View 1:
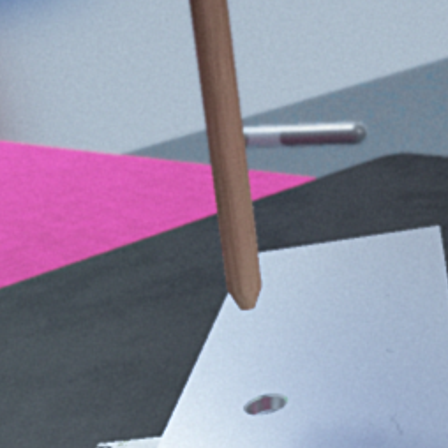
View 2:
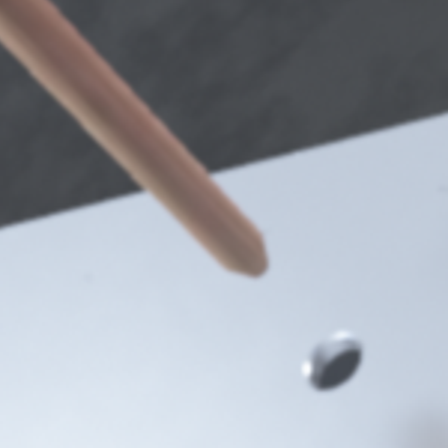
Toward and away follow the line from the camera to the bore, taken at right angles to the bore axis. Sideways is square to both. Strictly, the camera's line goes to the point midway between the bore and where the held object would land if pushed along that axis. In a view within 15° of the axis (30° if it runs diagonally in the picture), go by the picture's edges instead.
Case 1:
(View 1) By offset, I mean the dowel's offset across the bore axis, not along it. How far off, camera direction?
0.8 mm too close to the camera.
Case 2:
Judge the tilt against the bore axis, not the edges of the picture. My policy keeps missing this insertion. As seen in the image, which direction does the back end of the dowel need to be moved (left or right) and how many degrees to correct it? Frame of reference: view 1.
Left, 5.3 degrees
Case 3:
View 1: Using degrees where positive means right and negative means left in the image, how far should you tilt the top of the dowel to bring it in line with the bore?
-5.3°
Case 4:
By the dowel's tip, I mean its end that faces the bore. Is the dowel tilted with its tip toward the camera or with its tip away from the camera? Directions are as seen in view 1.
It's tilted 3.7° with its tip toward the camera.
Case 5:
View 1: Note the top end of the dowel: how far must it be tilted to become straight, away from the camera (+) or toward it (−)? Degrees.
-3.7°
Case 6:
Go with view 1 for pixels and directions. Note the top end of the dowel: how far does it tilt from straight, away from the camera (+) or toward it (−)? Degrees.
3.7°
